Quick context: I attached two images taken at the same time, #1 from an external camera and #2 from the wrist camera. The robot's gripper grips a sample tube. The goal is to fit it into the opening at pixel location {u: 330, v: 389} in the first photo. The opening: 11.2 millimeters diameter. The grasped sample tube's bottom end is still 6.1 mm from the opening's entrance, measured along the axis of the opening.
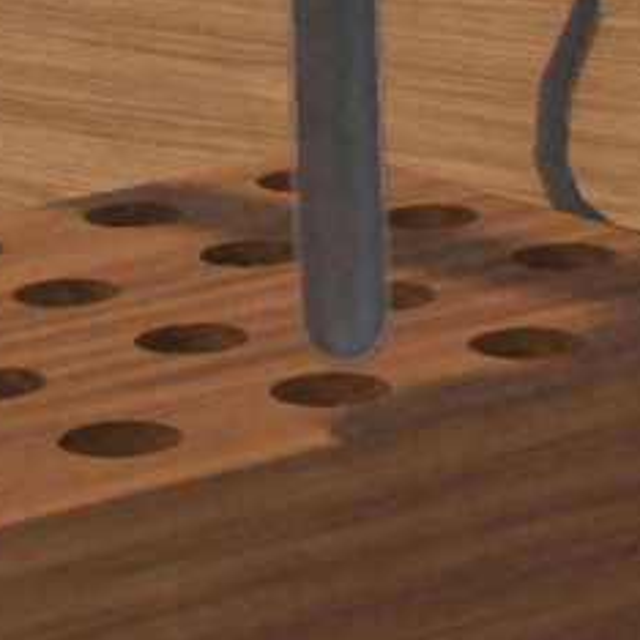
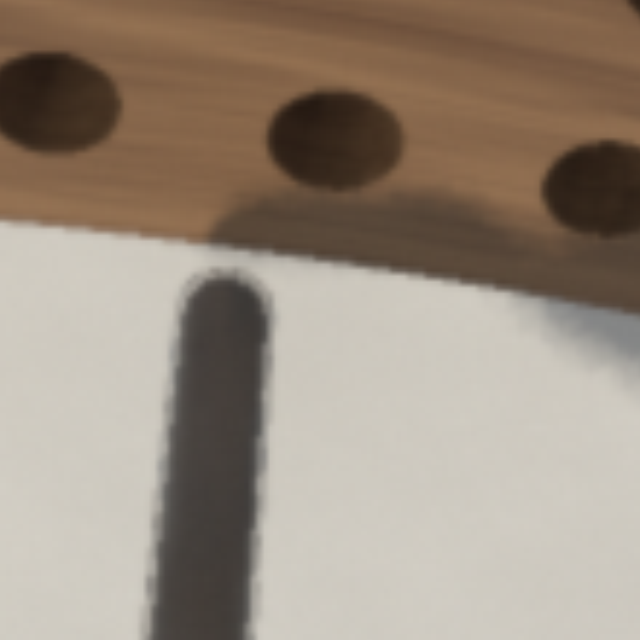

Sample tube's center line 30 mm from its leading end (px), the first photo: (334, 30)
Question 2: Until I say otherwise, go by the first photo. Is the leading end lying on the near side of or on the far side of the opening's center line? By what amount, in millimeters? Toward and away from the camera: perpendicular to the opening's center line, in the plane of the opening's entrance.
Near side, 13.7 mm
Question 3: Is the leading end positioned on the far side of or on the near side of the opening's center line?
Near side
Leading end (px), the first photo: (345, 366)
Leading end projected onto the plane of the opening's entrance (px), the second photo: (231, 231)
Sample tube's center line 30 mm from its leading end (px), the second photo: (204, 568)
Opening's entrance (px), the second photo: (335, 141)
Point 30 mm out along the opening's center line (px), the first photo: (319, 69)
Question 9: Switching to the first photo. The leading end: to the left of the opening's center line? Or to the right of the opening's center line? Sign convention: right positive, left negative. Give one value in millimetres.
+1.4
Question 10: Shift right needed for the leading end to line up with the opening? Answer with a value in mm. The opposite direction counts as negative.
-1.4
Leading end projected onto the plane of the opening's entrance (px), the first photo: (347, 432)
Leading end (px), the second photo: (227, 281)
